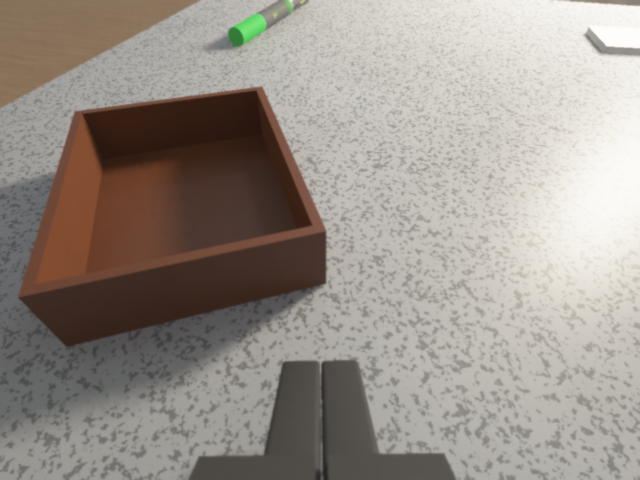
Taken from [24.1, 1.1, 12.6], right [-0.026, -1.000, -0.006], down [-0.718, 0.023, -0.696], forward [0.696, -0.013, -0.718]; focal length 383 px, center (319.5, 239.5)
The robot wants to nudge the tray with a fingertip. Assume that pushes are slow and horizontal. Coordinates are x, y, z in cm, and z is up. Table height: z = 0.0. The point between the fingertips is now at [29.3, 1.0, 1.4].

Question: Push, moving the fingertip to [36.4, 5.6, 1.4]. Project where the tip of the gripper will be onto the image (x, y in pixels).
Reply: [210, 218]

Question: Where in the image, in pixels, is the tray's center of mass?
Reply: [188, 196]

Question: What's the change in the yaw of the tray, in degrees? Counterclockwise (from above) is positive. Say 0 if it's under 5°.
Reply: 0
